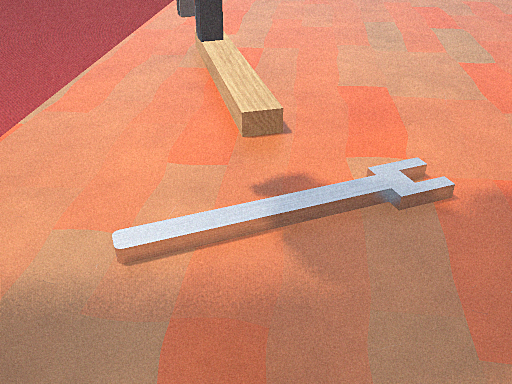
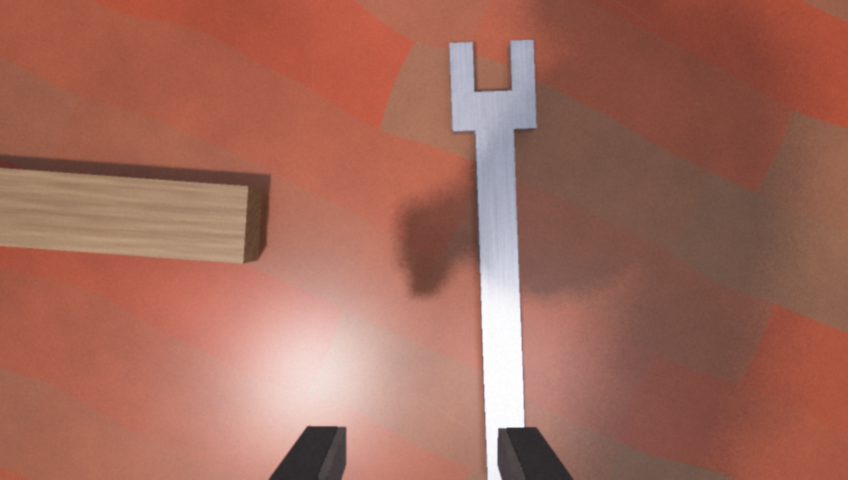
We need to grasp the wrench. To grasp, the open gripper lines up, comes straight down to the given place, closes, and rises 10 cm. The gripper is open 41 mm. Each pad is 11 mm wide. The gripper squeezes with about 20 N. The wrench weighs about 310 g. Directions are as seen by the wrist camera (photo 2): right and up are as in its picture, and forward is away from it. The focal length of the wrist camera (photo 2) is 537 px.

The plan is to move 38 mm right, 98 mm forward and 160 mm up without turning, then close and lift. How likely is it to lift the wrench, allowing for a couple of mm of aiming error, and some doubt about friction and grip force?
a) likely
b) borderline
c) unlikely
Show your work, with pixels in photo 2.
Open fingertips: [461, 10] and [551, 11]
Their height above the table: 4 mm
Way in: clear.
Between the pads: nothing. They close 10 mm to the side of it.
Answer: c

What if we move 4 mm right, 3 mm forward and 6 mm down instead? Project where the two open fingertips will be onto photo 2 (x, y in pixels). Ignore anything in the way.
[362, 463] and [509, 464]

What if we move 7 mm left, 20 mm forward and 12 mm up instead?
[333, 382] and [465, 383]
